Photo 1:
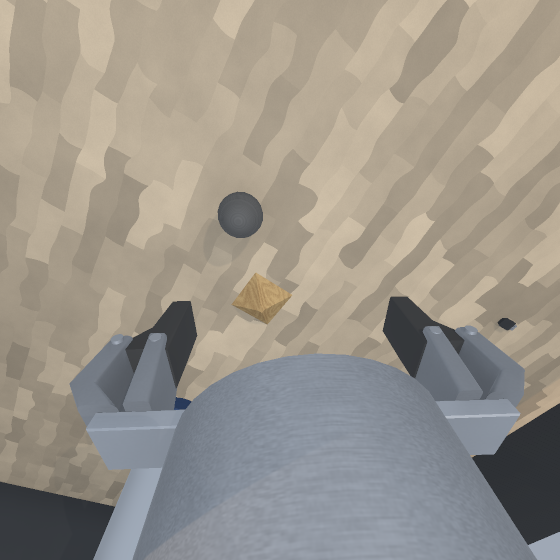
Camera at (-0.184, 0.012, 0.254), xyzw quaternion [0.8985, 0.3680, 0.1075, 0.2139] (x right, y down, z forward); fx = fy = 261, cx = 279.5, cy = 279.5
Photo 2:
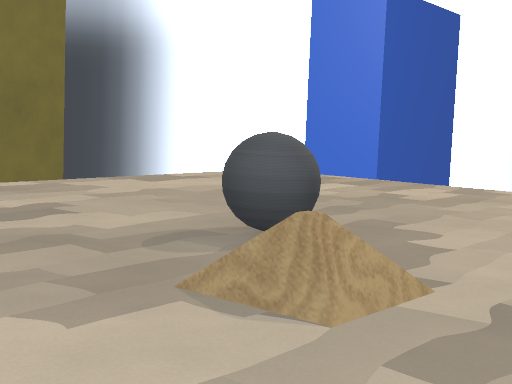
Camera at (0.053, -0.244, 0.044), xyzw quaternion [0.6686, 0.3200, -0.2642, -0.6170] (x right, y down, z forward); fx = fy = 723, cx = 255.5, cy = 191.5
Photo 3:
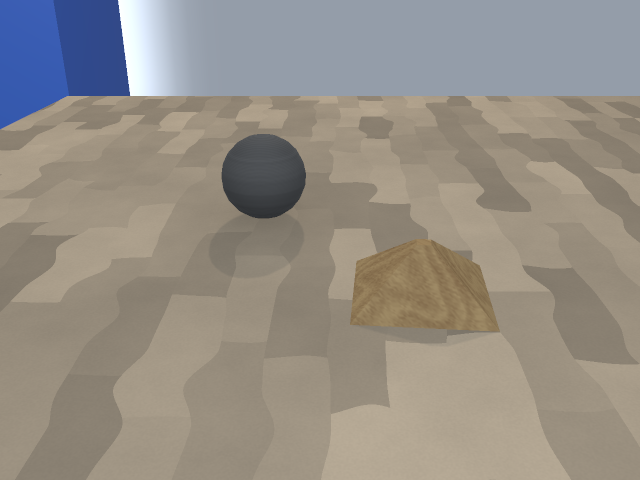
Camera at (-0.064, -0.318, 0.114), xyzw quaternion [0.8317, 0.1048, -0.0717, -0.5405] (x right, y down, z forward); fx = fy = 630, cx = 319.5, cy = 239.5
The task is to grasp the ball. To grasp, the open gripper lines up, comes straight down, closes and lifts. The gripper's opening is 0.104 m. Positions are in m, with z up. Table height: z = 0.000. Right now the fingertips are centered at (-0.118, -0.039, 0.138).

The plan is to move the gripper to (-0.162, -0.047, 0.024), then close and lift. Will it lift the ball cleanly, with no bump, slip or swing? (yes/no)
yes

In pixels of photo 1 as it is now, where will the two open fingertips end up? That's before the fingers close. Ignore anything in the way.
(180, 217) and (299, 216)

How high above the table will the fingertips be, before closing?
0.024 m
